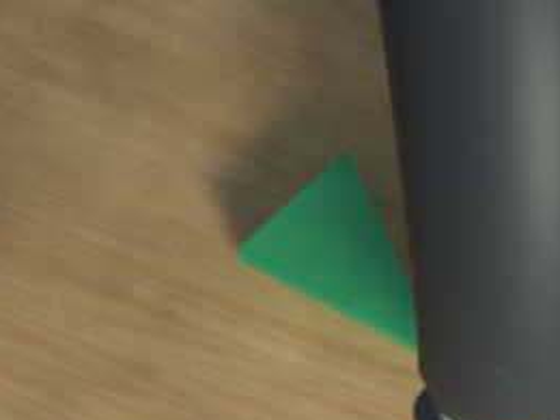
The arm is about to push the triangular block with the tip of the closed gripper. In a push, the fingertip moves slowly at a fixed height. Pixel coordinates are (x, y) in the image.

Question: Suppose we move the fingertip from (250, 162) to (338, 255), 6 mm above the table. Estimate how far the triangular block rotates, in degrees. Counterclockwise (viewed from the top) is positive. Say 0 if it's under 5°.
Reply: 0
